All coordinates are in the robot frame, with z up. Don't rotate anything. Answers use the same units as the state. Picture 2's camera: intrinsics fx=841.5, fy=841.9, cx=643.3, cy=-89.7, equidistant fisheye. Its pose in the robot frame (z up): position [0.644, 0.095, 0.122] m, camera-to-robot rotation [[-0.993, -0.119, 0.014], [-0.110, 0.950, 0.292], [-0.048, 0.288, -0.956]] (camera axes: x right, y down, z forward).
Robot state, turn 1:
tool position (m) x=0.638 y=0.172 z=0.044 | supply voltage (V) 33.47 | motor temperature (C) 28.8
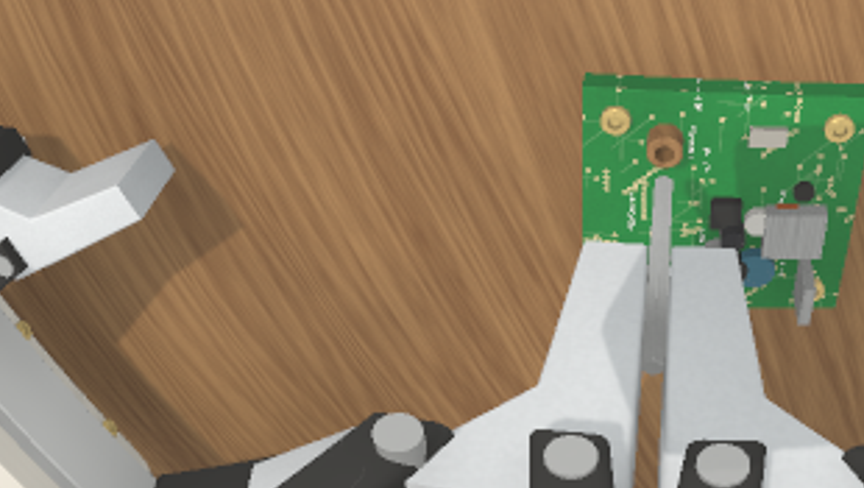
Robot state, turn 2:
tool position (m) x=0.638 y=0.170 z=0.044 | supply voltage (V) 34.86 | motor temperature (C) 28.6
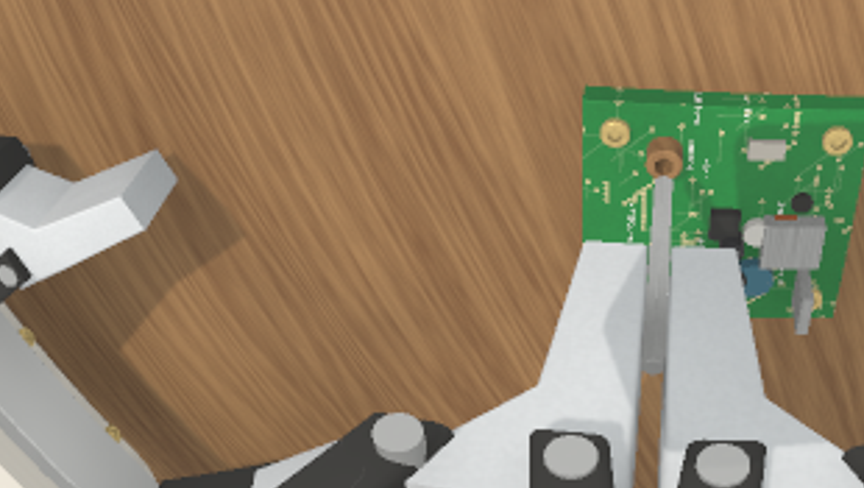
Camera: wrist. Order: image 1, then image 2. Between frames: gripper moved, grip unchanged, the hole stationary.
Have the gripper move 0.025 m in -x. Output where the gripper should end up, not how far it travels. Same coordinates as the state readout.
x=0.613 y=0.170 z=0.044
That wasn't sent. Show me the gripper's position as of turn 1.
x=0.638 y=0.172 z=0.044
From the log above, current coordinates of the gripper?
x=0.638 y=0.170 z=0.044
